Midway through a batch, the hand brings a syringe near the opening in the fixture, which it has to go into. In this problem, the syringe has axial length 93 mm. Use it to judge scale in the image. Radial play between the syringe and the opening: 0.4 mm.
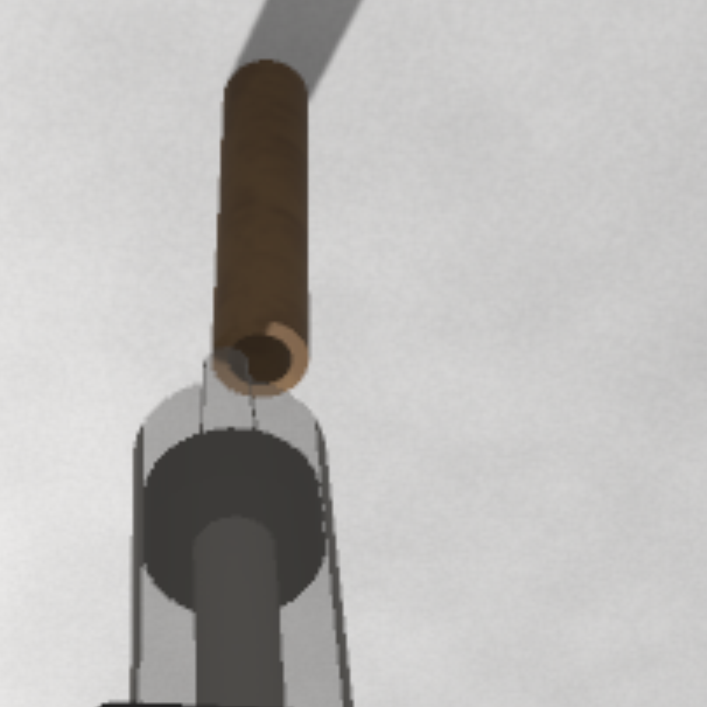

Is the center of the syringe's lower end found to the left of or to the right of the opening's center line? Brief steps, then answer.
Leading end at [225, 366], opening at [259, 359]
Gap along the axis ≈ 0.9 mm
Pushed straight in, it lands at [225, 359]
Its miss has a component of 34.0 px to the left
Scale that way ≈ 11.66 px/mm
Offset = 34.0 / 11.66 = 2.9 mm
=> Left
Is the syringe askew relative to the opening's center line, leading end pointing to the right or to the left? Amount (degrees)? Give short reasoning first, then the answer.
Leading end at [225, 366]
30 mm back along its center line: [236, 593]
If it were straight, that would be at [215, 619]
The difference has a component of 19.7 px to the right
At about 13.33 px/mm, that's 19.7 / 13.33 = 1.5 mm
Its back end leans asin(1.5 / 30) = 3° that way, so its leading end points to the left
=> Left, 3°
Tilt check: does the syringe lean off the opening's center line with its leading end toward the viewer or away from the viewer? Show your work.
If it were straight, the syringe would be seen about 39° from end-on
It's seen about 34° from end-on
Its back end leans 39 - 34 = 5° toward the viewer, so its leading end points away from the viewer
=> Away
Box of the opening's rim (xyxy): [227, 334, 292, 384]
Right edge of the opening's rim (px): [292, 360]
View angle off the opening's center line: 39°
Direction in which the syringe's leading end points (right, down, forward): [-0.01, -0.68, 0.73]
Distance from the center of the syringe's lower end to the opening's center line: 2.9 mm
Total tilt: 6°
